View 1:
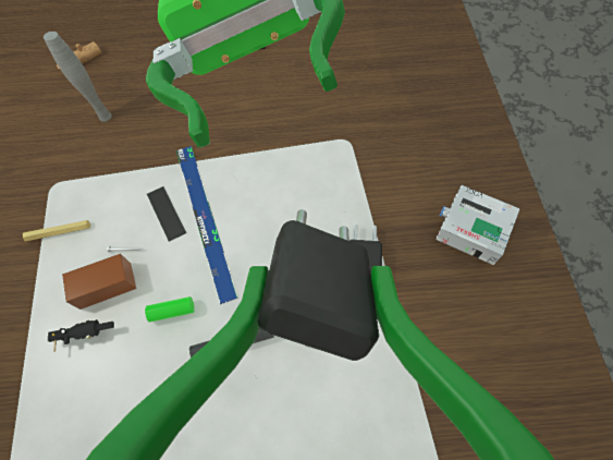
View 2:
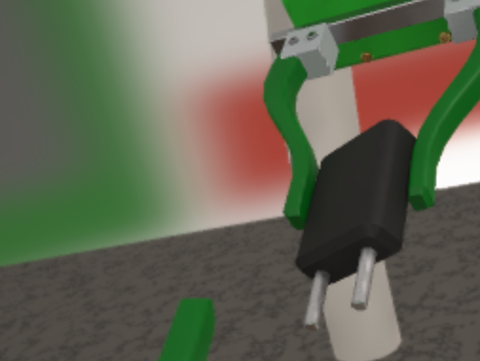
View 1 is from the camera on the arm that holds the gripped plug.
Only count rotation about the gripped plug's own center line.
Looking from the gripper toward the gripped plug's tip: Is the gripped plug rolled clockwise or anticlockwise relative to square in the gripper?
Clockwise
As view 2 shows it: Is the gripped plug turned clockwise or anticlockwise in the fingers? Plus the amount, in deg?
23° anticlockwise
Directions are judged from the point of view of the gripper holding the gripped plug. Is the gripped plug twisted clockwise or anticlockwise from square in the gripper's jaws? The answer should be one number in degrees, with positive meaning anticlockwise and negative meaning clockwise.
-23
